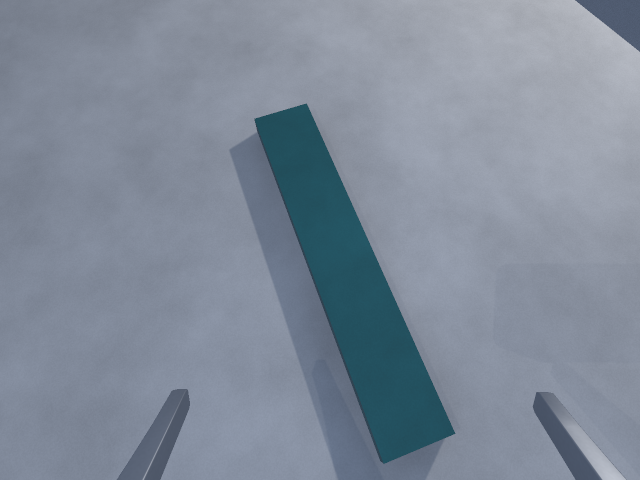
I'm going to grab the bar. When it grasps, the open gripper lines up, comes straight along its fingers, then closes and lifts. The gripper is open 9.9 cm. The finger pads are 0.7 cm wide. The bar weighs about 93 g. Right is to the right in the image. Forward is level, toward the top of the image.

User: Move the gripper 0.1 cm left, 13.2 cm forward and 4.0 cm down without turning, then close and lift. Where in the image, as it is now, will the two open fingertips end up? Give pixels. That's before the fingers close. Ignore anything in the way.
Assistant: [244, 122] and [439, 121]

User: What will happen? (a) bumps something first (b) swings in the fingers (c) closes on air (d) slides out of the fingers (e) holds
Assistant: c
